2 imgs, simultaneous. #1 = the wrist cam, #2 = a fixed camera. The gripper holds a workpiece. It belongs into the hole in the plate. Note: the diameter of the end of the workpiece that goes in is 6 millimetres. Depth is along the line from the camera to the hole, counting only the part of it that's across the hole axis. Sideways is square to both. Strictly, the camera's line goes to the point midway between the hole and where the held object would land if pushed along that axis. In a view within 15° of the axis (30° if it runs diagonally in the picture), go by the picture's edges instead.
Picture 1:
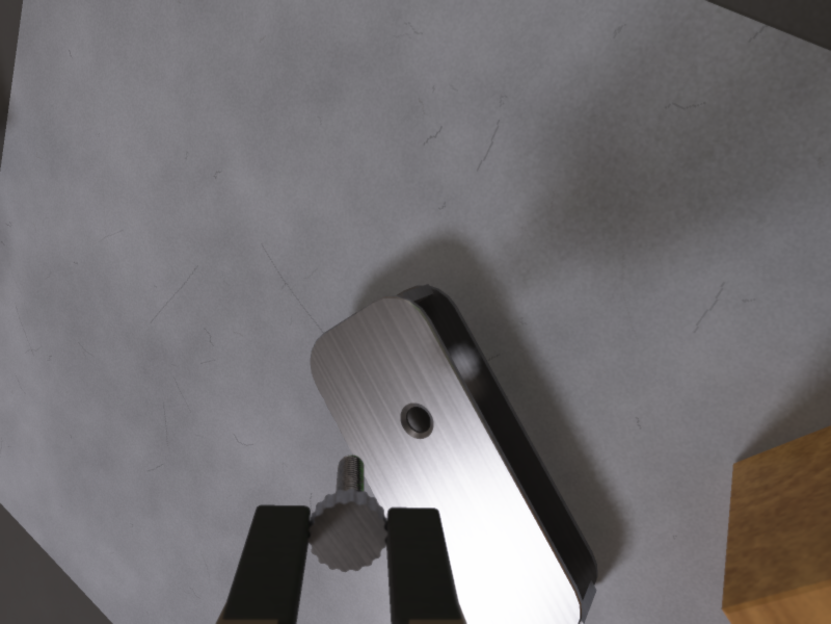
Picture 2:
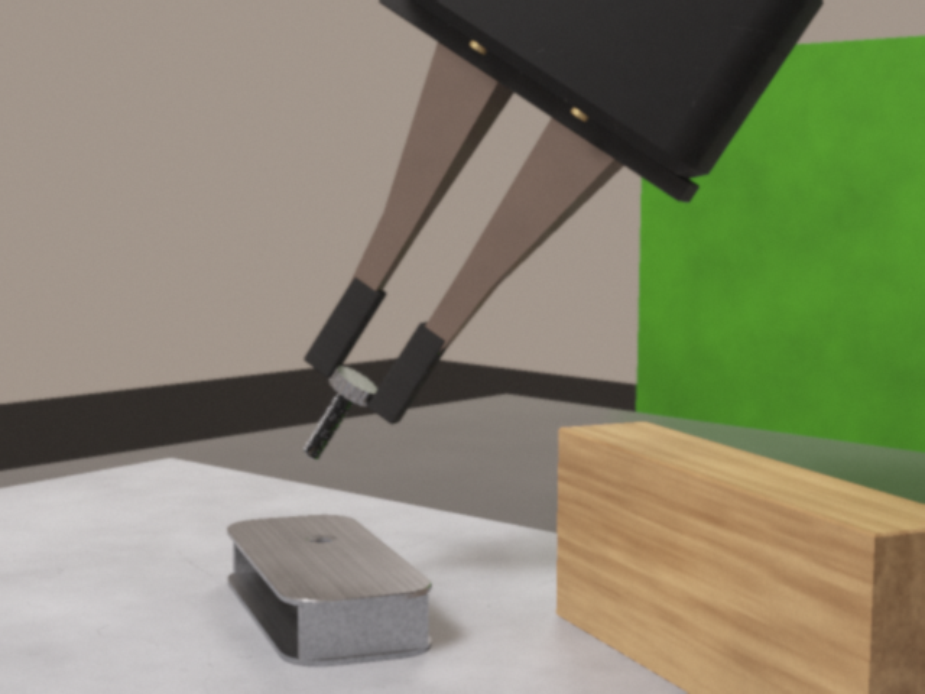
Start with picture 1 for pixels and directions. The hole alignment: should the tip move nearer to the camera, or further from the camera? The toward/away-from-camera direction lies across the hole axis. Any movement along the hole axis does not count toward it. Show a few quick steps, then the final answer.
Picture 1: tip at [351, 466], hole at [416, 421]
Picture 2: tip at [310, 454], hole at [321, 538]
Let g be the gap along the axis, d the offset away from picture 1's camera, and s the offset downward in picture 1
s ≈ -0.6 mm
In picture 1 it looks 17.8 mm out along the axis: 0.58 g + 0.81 d = 17.8
In picture 2 it looks 25.2 mm out along the axis: 0.97 g - 0.1 d - 0.22 s = 25.2
Solving: g = 26.2 mm, d = 3.2 mm
Answer: Nearer

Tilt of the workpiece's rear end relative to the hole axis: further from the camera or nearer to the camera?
Nearer
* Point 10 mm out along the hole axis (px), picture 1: [397, 435]
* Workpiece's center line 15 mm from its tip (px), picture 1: [349, 500]
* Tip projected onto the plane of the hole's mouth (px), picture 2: [310, 539]
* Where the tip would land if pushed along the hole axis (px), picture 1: [407, 425]

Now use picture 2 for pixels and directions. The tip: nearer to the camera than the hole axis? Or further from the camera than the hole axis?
Nearer
